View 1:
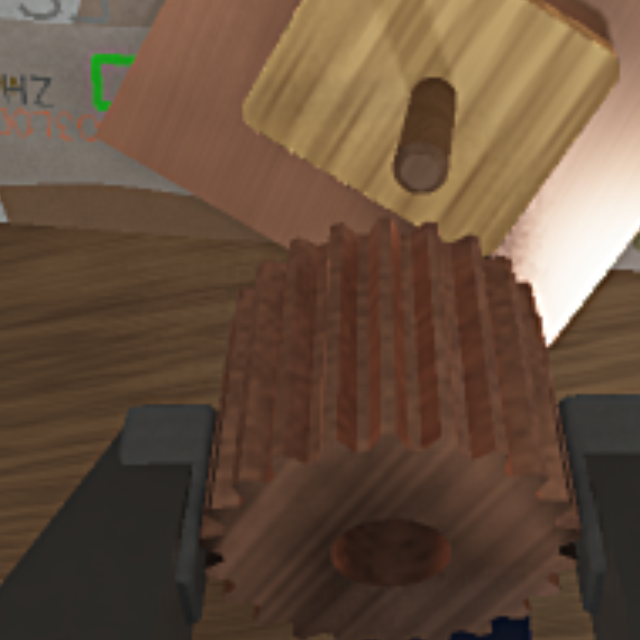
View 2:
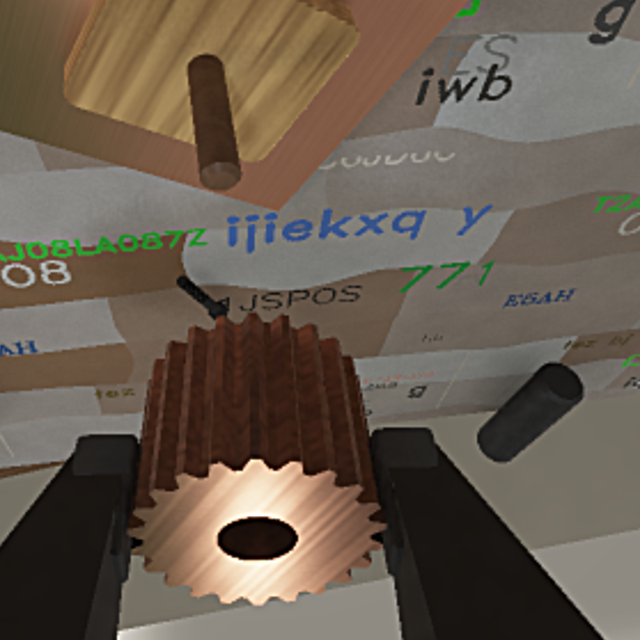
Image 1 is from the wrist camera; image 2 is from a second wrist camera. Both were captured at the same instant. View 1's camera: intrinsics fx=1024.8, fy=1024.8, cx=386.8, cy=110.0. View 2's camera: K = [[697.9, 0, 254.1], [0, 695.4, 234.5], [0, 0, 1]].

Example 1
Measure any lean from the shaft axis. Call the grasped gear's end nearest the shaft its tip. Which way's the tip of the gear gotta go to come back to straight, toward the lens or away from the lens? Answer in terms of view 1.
Away
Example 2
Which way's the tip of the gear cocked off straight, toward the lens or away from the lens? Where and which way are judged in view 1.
Toward
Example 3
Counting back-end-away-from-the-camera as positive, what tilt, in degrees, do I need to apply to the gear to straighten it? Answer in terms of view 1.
-16 degrees
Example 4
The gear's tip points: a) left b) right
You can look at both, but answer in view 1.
a
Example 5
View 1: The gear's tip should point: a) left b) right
b
